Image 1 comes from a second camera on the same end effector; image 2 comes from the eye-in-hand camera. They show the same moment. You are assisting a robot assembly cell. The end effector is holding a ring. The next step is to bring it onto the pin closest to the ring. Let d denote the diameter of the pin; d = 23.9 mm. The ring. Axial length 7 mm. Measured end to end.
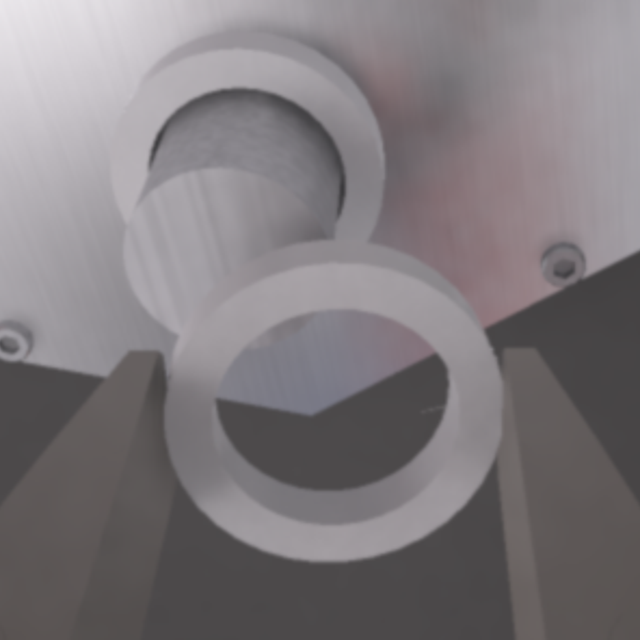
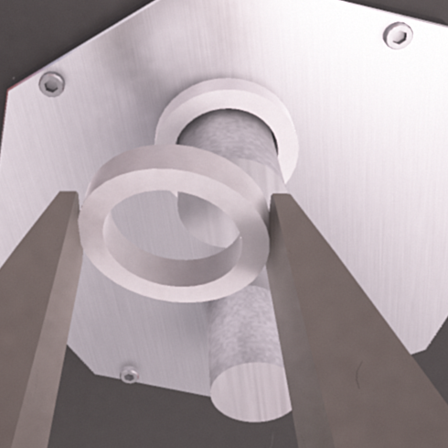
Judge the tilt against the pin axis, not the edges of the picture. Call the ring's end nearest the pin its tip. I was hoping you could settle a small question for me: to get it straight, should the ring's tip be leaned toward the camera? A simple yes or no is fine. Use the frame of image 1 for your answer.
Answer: Yes
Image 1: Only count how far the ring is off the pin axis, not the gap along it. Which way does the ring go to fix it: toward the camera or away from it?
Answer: Toward the camera, 5.3 mm.
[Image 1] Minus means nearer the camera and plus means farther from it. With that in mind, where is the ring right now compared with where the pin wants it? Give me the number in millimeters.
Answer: +5.3 mm
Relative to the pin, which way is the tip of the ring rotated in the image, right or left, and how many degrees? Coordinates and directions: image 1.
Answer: Left, 5 degrees
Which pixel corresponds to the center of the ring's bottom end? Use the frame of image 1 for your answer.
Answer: (333, 391)
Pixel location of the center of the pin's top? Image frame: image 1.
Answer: (228, 263)
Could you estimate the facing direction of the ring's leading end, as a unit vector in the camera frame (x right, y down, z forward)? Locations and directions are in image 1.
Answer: [-0.12, -0.46, 0.88]
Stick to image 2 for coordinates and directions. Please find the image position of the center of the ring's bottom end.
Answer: (175, 215)
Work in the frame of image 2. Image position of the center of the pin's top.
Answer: (232, 205)
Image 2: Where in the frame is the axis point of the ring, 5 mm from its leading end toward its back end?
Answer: (172, 234)
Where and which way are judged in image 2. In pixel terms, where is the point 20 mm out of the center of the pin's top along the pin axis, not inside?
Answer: (240, 268)
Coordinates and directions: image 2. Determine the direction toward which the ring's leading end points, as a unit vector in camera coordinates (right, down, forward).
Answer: [0.16, -0.61, 0.77]
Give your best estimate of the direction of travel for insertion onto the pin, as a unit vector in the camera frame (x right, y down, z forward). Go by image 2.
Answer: [0.06, -0.50, 0.87]
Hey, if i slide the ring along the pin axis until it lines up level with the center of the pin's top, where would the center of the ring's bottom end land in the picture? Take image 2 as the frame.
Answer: (175, 174)
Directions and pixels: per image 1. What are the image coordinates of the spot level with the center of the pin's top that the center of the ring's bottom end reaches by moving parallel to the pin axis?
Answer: (338, 320)
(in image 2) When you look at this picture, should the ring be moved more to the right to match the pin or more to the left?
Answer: right
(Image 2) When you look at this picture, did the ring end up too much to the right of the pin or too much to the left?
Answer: left
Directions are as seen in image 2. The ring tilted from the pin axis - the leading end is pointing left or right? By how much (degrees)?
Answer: 7 deg right
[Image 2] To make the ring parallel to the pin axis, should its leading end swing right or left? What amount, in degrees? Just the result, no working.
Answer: 7 deg left
